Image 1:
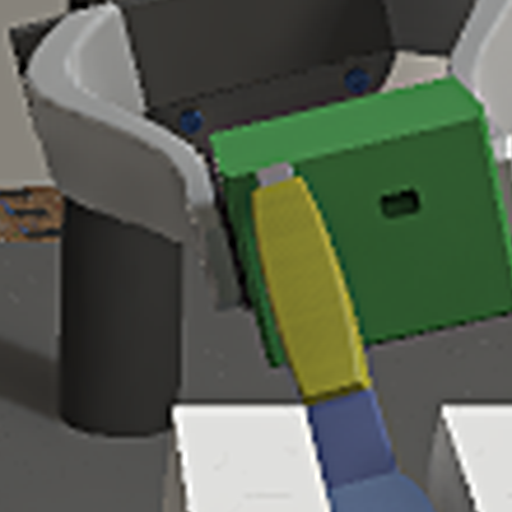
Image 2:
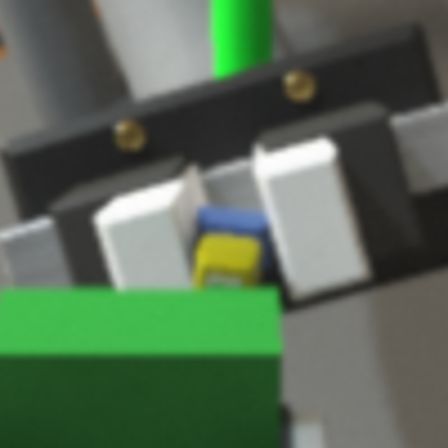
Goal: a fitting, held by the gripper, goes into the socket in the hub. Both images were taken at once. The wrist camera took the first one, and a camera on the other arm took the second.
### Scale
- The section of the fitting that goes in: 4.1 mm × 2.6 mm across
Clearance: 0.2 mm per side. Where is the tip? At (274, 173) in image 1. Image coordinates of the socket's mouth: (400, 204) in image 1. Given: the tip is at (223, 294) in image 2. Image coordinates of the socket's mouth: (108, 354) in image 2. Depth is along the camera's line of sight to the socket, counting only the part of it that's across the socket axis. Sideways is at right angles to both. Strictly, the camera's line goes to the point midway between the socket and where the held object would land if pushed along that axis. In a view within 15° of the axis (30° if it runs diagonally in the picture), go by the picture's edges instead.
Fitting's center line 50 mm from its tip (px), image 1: (363, 497)
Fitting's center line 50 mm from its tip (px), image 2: (232, 244)
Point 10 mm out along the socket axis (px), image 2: (113, 314)
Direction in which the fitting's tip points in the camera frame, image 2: [-0.03, 0.21, -0.98]
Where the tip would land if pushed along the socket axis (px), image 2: (223, 296)
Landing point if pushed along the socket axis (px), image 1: (273, 172)
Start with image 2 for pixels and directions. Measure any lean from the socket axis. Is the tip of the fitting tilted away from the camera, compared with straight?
No
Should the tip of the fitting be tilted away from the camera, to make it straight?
Yes
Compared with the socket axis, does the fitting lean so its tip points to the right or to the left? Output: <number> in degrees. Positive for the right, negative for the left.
-3
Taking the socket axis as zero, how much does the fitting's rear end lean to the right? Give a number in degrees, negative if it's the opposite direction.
3
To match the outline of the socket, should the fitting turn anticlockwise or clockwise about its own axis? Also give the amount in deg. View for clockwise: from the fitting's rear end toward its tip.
Can't tell exactly from this view: somewhere between 14° clockwise and 19° anticlockwise. I'd look again from closer, or from another side.
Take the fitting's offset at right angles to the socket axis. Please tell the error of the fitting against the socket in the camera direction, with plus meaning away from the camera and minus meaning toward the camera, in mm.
-8.5 mm
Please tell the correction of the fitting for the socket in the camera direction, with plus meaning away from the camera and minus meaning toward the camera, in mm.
+8.5 mm
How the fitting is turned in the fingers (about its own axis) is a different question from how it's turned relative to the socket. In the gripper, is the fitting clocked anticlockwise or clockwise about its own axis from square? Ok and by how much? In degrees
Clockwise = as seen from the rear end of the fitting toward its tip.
Can't tell exactly from this view: probably between 10° anticlockwise and 44° anticlockwise. I'd look again from closer, or from another side.
